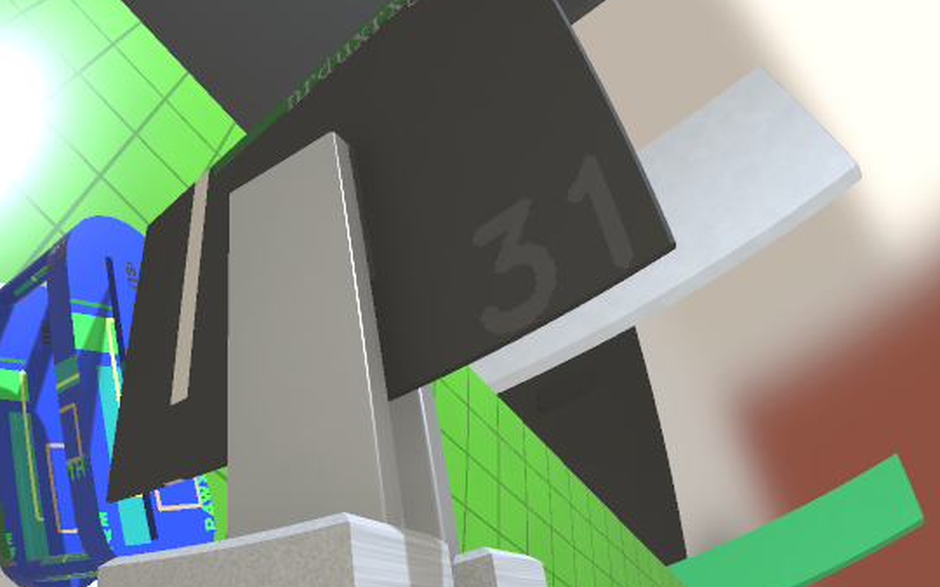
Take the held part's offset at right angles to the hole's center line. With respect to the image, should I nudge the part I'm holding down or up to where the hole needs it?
down
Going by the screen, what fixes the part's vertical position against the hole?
Bring it lower
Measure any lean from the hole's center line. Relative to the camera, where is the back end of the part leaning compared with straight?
Toward the camera
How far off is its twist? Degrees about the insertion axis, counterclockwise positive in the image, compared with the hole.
-17
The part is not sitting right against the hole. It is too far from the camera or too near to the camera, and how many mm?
Too near to the camera, by 1.9 mm.
